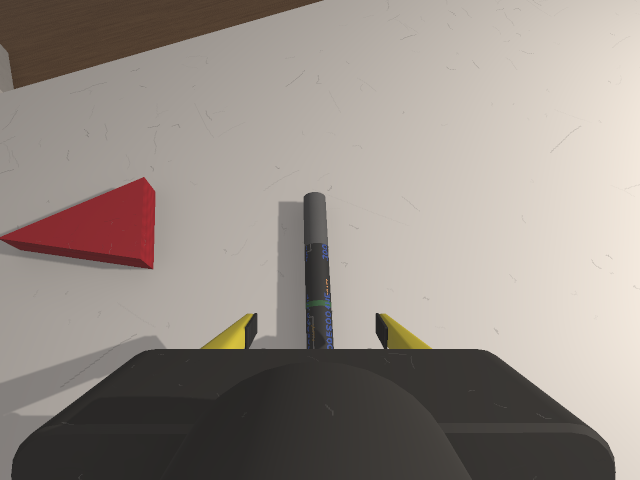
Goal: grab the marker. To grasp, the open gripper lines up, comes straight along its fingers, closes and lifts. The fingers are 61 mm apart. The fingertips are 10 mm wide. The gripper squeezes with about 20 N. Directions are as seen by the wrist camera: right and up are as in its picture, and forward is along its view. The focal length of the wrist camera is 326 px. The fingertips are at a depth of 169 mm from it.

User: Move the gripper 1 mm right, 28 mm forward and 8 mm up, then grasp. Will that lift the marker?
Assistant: No
